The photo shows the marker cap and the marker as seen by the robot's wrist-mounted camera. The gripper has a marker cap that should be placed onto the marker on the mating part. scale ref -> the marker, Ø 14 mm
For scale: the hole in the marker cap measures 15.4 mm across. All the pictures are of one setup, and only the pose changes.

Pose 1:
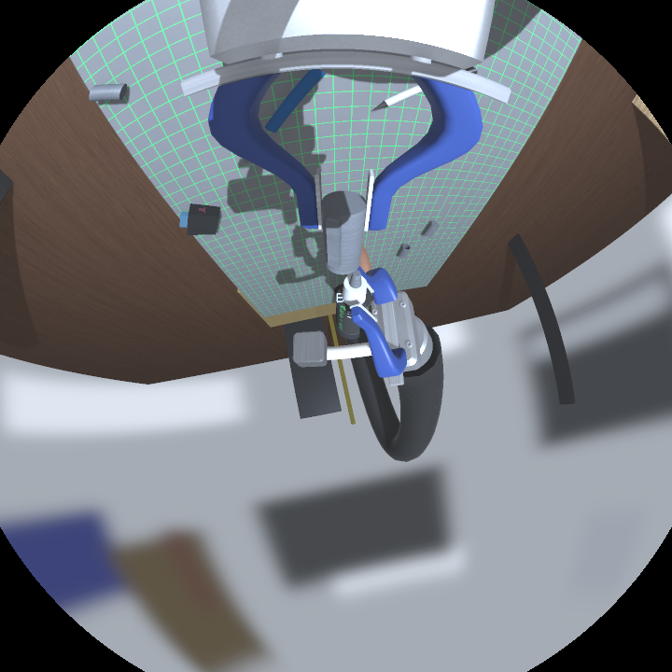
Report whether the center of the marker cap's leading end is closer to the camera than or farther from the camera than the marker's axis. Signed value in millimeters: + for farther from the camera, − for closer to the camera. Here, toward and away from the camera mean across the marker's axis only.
1.2
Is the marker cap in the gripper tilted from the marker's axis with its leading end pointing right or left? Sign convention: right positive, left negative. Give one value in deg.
0
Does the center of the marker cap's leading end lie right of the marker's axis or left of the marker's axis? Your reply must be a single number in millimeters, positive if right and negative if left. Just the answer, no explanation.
-7.4
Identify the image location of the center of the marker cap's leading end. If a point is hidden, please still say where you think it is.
(342, 261)

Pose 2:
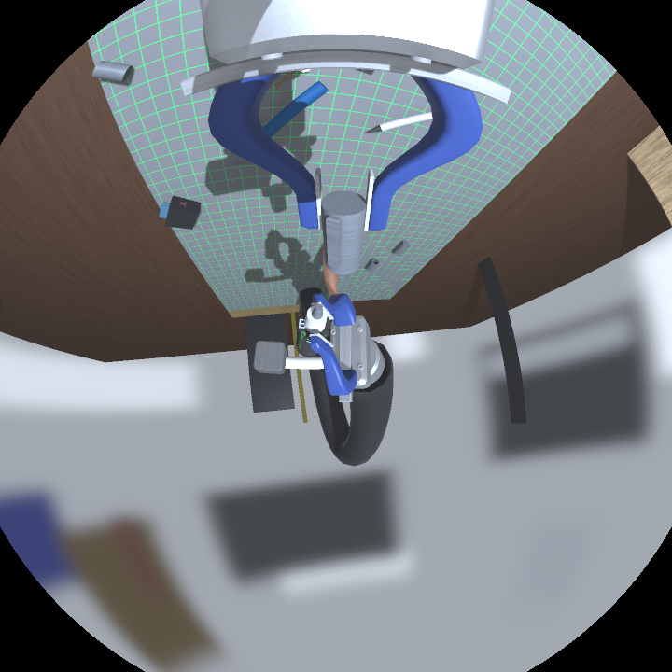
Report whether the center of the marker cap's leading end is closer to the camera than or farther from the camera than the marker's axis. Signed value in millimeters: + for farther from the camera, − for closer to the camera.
11.1
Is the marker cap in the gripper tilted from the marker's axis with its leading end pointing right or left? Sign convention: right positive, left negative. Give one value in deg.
11
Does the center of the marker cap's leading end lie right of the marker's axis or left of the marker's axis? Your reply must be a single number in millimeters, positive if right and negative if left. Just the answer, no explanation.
4.9
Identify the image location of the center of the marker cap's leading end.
(342, 261)

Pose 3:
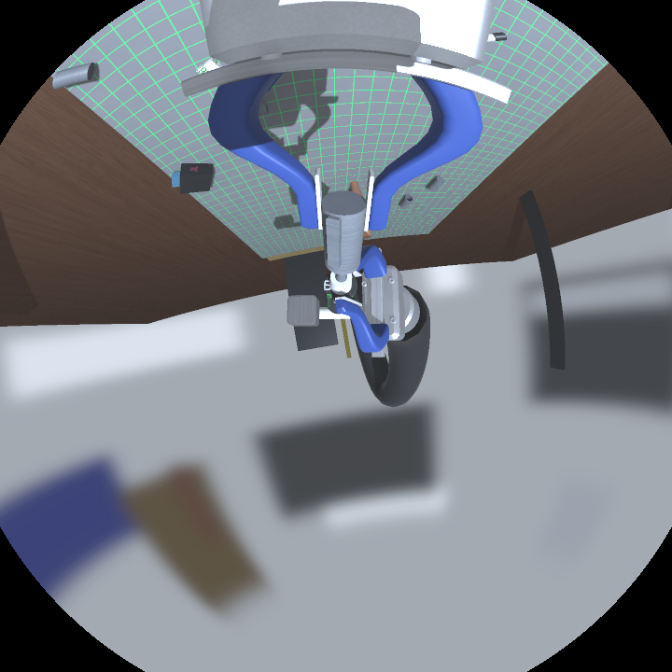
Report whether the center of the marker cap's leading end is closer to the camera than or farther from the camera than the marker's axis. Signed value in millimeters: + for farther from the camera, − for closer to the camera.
0.0
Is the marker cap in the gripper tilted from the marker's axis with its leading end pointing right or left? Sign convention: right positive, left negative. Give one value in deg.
2
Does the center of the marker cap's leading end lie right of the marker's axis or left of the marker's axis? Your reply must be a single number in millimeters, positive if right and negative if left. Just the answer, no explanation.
0.0
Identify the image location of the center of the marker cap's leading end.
(342, 261)

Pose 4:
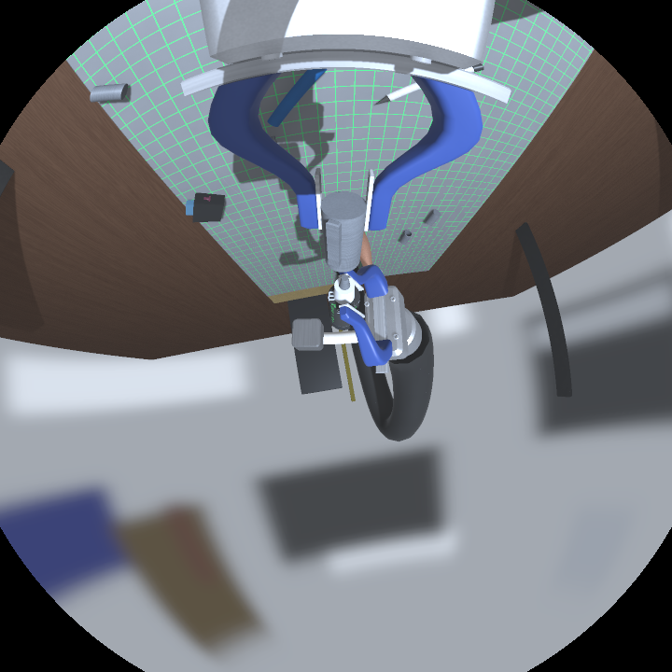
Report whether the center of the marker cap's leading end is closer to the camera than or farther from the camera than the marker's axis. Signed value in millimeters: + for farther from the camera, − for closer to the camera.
-2.1
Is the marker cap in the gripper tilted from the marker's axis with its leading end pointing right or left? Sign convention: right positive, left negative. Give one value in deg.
0
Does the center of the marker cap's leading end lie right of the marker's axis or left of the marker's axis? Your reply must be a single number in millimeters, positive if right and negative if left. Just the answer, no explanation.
-1.6
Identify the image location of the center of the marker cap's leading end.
(342, 258)

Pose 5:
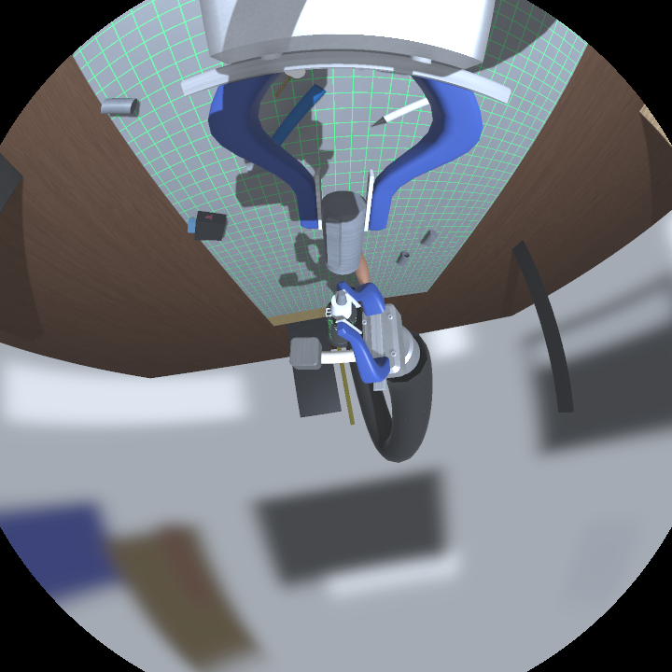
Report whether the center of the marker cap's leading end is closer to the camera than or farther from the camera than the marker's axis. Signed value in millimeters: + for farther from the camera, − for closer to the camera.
0.0
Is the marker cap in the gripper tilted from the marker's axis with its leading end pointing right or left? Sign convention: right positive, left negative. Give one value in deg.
0
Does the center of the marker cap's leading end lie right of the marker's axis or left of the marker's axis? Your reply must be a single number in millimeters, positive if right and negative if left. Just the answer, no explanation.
0.0
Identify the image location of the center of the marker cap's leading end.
(342, 261)

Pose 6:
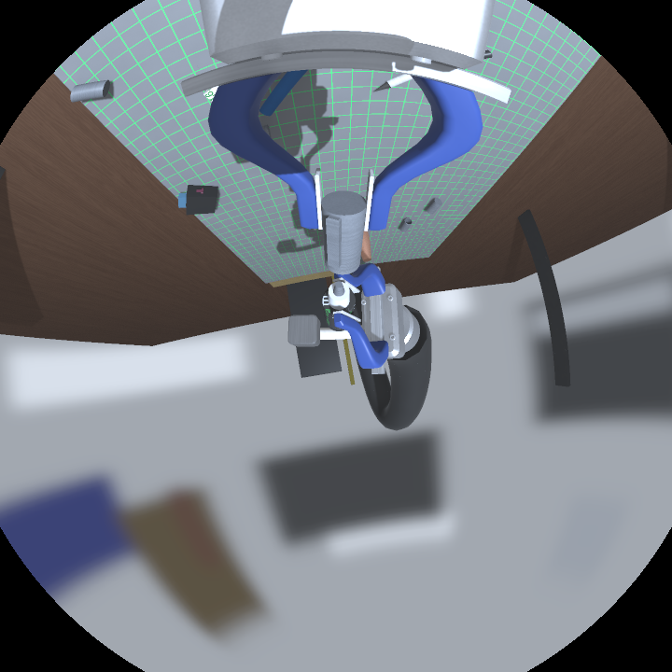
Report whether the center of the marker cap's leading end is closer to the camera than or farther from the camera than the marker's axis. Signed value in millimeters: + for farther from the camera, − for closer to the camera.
3.9
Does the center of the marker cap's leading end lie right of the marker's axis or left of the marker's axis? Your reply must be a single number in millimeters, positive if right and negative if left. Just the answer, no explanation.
1.6
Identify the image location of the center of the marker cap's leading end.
(342, 261)

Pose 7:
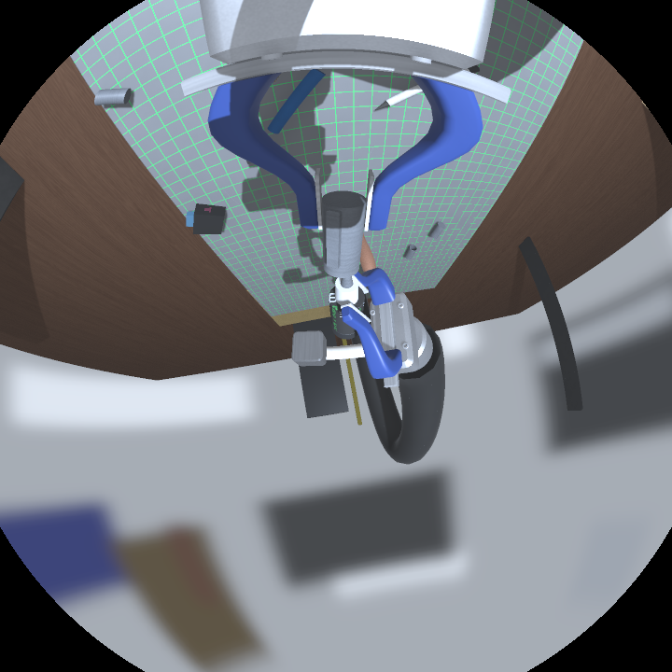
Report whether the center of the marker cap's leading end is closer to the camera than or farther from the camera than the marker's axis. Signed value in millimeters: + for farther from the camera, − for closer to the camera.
-2.2
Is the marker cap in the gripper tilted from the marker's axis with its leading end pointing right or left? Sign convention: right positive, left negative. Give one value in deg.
-3
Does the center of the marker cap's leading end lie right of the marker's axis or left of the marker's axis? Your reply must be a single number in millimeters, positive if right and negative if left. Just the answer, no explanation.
-2.7
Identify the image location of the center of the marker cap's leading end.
(341, 266)

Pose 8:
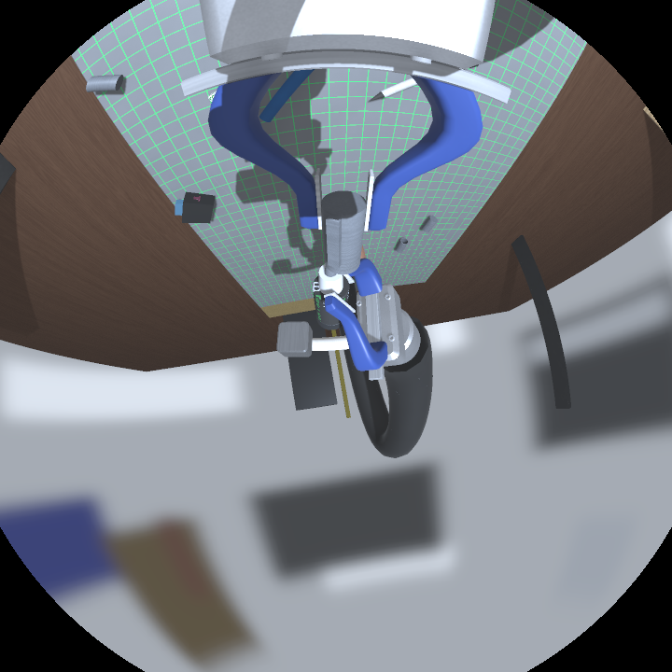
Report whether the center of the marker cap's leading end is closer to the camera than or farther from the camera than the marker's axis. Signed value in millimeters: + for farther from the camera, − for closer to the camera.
-1.0
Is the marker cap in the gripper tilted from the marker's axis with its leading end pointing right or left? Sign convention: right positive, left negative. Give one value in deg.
1
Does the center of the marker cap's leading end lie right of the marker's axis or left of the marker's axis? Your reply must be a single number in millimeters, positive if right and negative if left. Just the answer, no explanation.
5.9
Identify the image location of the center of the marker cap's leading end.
(342, 261)
